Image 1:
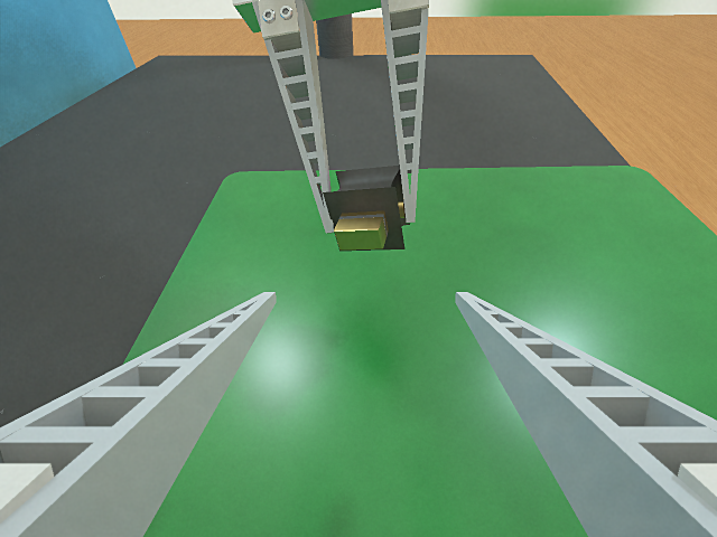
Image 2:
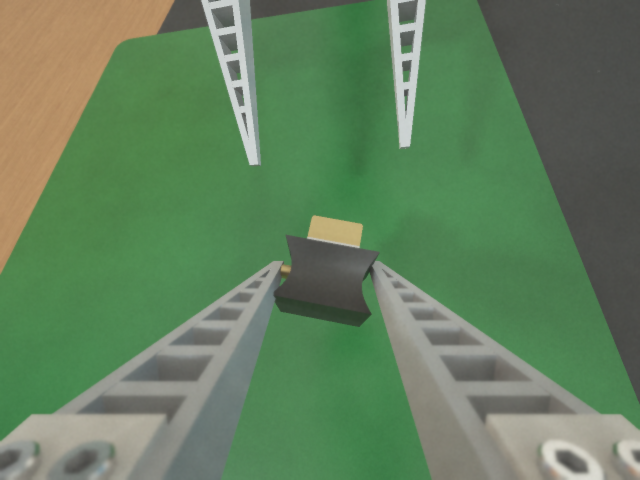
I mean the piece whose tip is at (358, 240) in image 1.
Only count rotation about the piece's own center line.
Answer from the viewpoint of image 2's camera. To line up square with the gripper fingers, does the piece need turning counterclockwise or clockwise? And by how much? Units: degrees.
1 degree counterclockwise
